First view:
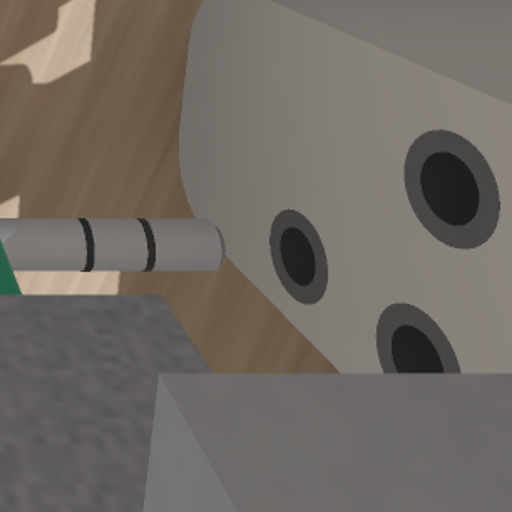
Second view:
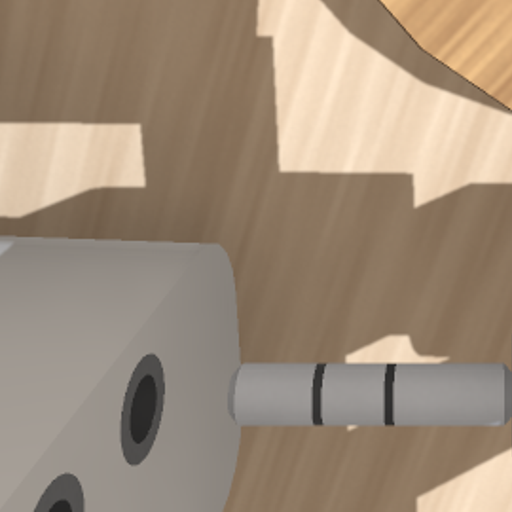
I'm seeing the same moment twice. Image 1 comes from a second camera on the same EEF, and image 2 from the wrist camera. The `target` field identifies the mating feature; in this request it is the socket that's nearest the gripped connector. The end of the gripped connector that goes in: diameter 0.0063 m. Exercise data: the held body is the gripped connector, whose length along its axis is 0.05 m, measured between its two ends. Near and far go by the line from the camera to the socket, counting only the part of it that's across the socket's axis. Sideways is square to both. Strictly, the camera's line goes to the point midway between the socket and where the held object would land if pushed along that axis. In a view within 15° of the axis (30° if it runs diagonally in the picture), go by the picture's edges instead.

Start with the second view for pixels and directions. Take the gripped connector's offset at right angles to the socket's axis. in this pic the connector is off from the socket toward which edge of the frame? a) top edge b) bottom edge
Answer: a

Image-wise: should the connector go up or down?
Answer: Down

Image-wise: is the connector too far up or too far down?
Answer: Too far up

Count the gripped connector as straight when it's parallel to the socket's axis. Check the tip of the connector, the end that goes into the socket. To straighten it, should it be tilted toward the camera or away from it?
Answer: Away from it

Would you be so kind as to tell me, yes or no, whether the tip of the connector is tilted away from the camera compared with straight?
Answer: No

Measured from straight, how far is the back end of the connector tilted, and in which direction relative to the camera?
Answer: 2.6°, away from the camera

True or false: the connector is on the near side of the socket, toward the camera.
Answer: False

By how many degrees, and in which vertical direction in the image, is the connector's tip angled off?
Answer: 2.5° down

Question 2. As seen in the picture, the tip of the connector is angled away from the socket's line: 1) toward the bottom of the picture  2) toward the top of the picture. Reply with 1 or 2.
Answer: 1
